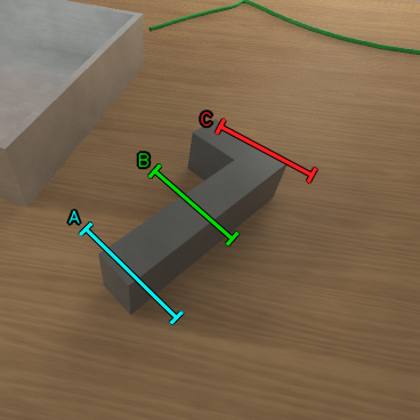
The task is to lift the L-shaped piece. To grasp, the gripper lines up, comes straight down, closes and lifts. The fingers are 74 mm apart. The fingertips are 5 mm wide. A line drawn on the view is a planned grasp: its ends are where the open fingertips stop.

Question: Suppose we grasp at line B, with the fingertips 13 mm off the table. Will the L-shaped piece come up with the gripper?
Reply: Yes.
